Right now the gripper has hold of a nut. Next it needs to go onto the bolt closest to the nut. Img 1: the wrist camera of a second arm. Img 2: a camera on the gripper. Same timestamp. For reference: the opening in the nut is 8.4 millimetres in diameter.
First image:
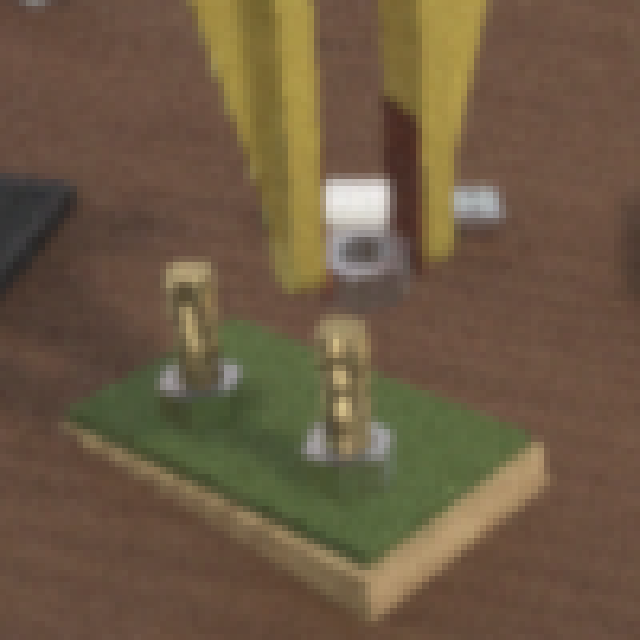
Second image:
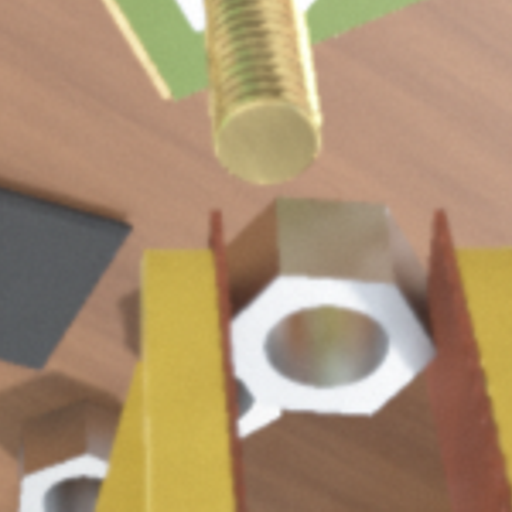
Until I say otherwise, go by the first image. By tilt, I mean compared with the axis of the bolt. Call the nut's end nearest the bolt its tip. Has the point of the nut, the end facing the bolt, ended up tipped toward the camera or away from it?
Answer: Away from it

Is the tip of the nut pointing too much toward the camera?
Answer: No

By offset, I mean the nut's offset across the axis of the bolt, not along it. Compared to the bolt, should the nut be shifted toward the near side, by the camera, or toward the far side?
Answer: Toward the far side, 2.3 mm.

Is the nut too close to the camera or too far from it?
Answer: Too close

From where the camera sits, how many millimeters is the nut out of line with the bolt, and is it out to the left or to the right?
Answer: 4.2 mm, to the right

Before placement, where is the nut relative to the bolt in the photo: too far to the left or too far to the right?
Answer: It's too far to the right.

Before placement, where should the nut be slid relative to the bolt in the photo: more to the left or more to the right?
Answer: It should be slid more to the left.
